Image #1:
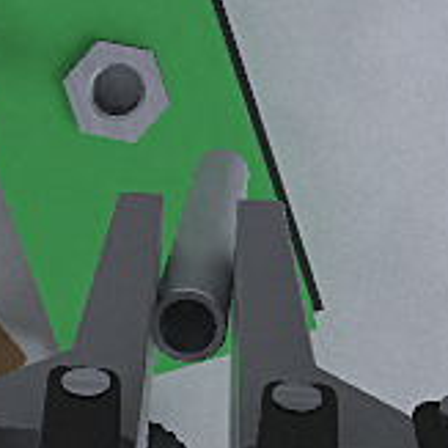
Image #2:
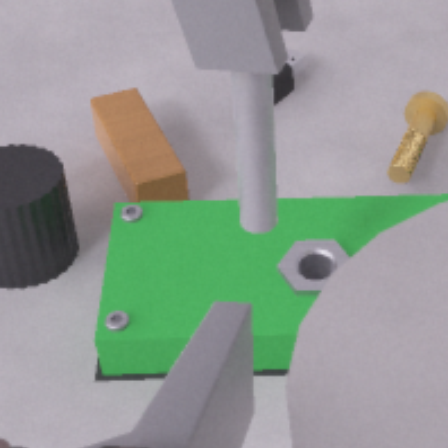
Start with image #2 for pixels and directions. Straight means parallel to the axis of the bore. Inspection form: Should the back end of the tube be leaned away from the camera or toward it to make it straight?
The back end should be leaned 3° toward the camera.
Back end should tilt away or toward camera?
toward
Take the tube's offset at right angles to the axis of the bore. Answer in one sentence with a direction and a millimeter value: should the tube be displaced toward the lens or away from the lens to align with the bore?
It should be displaced 16.3 mm away from the lens.
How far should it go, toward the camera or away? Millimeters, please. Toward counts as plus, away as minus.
-16.3 mm
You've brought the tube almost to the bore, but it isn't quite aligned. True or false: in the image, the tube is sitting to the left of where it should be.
True
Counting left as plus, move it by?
-13.9 mm
